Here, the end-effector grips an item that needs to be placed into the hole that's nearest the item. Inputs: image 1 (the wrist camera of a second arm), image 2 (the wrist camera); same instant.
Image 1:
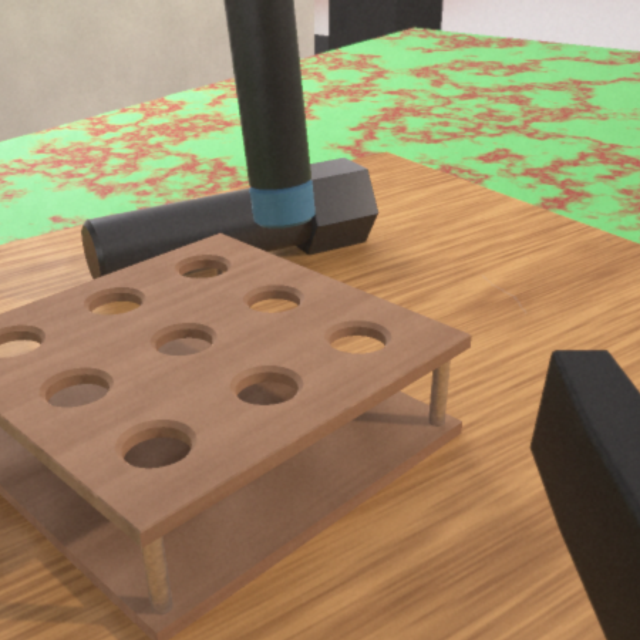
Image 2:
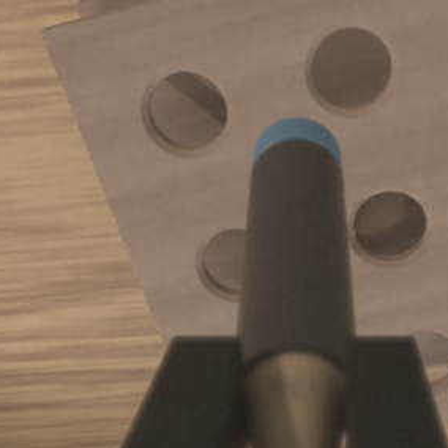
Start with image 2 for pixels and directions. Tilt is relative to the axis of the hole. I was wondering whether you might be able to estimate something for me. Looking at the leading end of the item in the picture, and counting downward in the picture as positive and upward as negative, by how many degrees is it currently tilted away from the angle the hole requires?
-6.1°
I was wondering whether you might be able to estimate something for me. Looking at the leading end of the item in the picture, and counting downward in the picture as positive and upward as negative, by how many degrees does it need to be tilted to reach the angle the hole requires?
+6.1°
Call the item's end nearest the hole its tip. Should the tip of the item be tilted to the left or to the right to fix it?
The tip should be tilted to the right.
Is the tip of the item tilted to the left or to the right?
The tip is tilted to the left.
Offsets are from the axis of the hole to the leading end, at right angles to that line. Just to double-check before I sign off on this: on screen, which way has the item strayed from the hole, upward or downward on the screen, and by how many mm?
Downward, 4.4 mm
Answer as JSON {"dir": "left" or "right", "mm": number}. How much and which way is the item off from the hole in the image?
{"dir": "left", "mm": 9.4}
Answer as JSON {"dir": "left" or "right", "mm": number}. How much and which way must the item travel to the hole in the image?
{"dir": "right", "mm": 9.4}
